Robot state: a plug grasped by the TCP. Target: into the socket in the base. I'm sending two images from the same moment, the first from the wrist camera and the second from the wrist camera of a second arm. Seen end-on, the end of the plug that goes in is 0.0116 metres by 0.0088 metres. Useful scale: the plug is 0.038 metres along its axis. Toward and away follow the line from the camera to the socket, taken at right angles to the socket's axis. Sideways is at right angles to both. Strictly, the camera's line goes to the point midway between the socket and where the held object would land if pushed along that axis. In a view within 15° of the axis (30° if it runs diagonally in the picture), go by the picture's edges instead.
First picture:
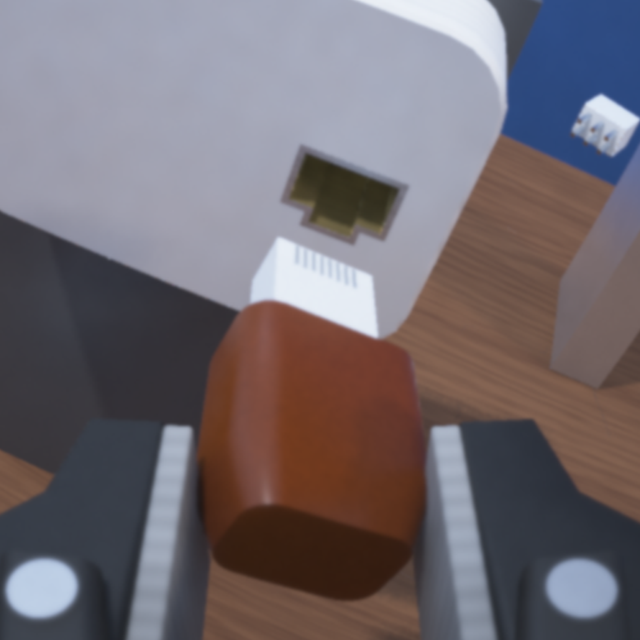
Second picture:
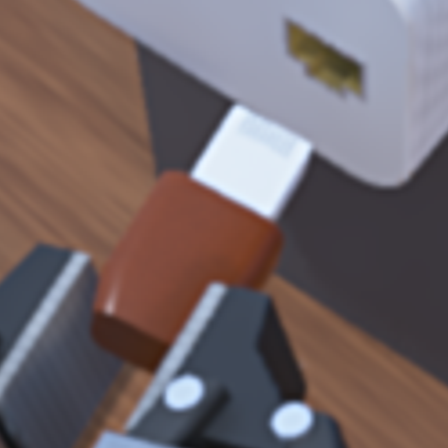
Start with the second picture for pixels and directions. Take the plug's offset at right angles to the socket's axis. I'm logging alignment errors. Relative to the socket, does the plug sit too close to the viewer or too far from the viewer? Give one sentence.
It sits too far from the viewer.
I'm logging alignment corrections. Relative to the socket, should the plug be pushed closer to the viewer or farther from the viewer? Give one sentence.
It should be pushed closer to the viewer.
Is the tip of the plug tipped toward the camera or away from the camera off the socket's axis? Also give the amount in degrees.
9 degrees away
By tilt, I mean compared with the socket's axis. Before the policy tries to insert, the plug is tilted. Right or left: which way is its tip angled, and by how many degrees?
Left, 8 degrees
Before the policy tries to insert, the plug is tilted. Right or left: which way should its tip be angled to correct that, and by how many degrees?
Right, 8 degrees
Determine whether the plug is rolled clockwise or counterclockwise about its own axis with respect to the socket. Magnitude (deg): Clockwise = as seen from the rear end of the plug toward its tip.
9 degrees clockwise
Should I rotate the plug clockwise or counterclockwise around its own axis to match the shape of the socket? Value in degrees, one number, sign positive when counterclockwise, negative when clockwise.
9
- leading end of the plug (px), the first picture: [312, 277]
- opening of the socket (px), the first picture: [343, 193]
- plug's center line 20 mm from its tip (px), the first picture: [312, 401]
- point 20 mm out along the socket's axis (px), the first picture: [310, 293]
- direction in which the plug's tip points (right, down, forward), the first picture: [0.00, -0.44, 0.90]
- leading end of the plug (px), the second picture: [271, 137]
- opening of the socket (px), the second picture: [325, 59]
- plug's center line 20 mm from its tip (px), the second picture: [204, 246]
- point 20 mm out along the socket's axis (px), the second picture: [236, 160]
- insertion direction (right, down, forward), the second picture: [0.59, -0.75, 0.31]
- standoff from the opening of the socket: 0.0123 m
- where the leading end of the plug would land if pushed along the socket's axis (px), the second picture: [324, 75]
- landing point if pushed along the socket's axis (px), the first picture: [331, 218]
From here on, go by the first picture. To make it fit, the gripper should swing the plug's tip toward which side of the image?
Right
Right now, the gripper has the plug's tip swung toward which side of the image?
Left
